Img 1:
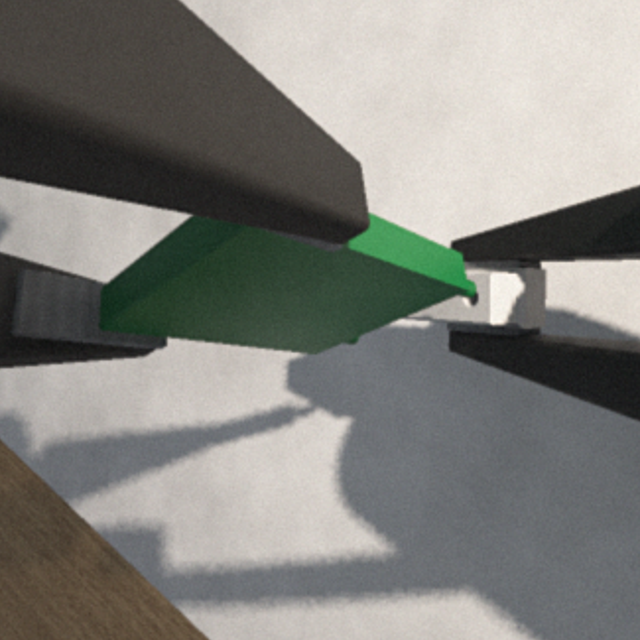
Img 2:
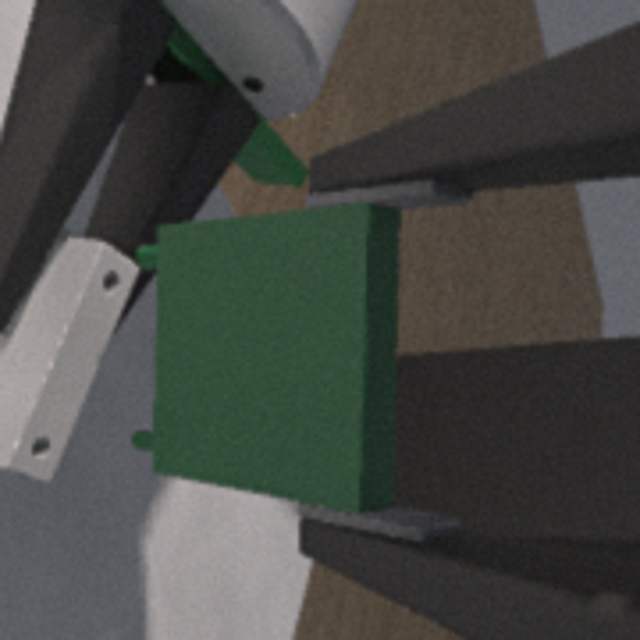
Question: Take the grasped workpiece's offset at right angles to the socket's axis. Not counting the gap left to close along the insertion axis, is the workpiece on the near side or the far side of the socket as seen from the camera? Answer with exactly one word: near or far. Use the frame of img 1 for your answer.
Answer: near
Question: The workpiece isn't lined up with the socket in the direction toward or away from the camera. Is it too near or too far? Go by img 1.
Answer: Too near
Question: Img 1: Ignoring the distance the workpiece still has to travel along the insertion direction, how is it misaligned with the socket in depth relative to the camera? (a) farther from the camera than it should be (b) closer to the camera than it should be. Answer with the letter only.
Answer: b
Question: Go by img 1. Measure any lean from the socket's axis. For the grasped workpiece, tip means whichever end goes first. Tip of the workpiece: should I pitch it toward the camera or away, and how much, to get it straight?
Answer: Toward, 5°
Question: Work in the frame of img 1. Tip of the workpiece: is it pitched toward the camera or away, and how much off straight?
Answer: Away, 5°
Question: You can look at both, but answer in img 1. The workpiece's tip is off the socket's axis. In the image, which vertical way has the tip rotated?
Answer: Down
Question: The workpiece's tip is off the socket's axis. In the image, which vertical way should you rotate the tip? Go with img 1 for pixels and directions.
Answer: Up
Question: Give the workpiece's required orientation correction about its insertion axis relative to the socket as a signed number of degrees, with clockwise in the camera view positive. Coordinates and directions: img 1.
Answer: 22°
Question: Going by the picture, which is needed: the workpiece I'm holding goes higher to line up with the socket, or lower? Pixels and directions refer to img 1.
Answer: higher
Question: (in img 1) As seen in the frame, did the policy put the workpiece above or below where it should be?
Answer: Below
